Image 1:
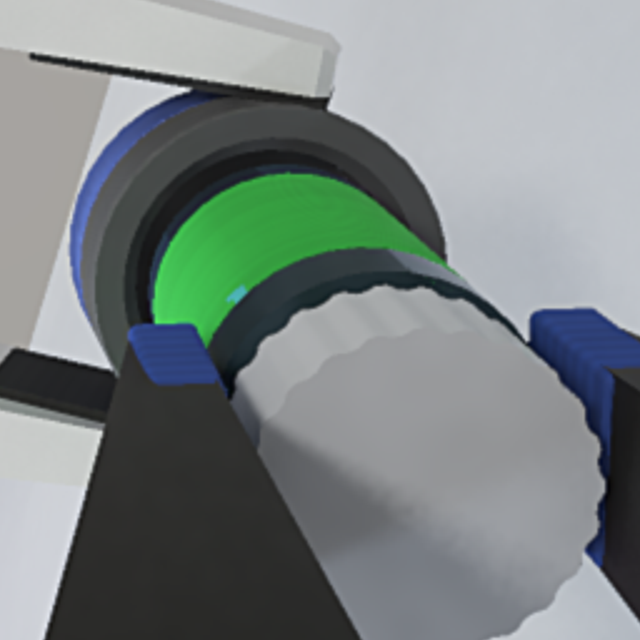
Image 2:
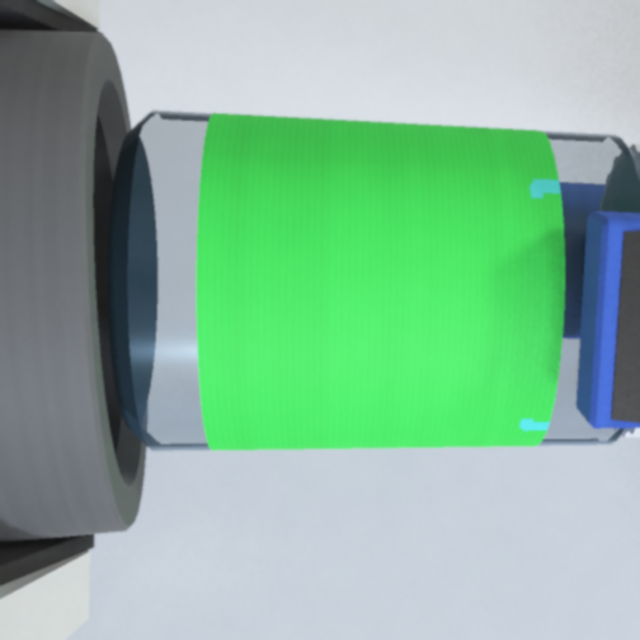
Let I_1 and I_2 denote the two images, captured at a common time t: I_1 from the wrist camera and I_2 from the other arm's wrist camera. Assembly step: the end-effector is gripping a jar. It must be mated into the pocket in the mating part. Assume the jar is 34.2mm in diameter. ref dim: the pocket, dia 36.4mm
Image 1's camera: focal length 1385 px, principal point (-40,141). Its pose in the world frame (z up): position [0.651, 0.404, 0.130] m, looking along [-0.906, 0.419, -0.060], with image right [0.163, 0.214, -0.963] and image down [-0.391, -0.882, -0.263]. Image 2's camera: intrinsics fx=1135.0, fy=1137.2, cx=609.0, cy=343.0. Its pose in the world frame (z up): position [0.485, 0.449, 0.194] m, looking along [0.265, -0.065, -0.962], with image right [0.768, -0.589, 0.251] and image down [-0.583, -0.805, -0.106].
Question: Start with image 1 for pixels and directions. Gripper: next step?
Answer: Swing the jar's back end 4 deg right and 2 deg up in the image, pivoting on its leading end. Then guide it straight in.
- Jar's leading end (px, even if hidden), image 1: (274,284)
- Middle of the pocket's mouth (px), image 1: (271,284)
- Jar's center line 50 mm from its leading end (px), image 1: (381,438)
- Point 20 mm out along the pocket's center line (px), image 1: (317,328)
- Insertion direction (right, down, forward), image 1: [-0.05, -0.17, 0.98]
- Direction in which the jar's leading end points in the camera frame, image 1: [0.01, -0.21, 0.98]
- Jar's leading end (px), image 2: (135,281)
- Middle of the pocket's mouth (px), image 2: (122,284)
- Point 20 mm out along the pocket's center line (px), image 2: (327,279)
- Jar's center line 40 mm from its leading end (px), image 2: (527,289)
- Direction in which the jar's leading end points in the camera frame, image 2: [-0.97, -0.01, -0.24]
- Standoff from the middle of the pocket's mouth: 1.2 mm
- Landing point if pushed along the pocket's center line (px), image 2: (122,281)
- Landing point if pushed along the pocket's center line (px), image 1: (271,281)
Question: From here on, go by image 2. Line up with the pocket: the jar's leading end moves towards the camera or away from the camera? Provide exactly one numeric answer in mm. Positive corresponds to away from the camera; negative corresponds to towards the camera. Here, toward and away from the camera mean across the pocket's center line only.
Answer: 0.0
